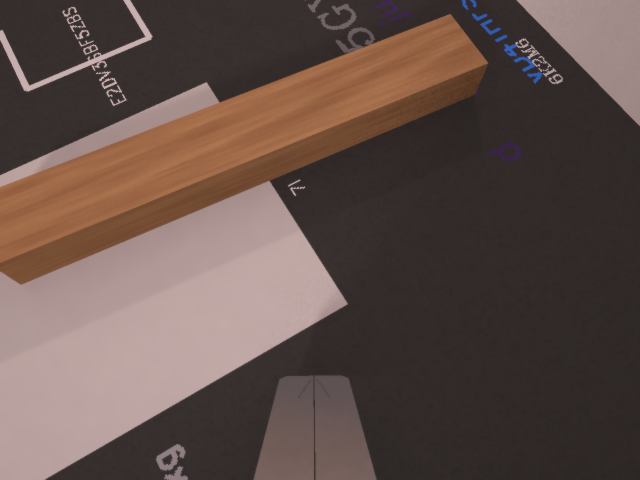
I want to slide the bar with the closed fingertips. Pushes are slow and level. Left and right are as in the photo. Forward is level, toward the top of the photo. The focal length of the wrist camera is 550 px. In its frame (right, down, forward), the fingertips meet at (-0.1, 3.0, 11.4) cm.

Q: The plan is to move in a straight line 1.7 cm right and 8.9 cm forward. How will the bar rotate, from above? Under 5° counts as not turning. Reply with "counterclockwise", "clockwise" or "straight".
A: counterclockwise

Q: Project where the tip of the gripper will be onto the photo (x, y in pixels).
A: (379, 49)
